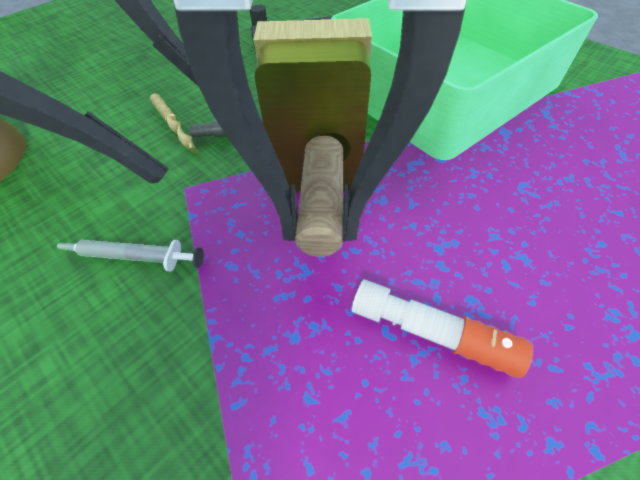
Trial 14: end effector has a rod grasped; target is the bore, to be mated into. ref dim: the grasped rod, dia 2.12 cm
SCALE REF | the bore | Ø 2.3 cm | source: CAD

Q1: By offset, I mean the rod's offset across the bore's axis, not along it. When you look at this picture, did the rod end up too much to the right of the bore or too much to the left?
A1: left
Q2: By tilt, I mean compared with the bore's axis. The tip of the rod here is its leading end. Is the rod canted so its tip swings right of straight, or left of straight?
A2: Right
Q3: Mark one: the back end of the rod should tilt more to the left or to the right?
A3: right
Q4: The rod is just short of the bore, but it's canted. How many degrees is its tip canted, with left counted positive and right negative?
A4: -2°
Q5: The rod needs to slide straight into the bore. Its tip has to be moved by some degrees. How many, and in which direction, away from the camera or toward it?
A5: 2 degrees, toward the camera.
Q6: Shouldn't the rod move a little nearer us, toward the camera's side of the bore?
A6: No
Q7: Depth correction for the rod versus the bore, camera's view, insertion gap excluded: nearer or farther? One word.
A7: farther
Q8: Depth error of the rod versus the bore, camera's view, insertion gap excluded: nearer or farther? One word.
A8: nearer
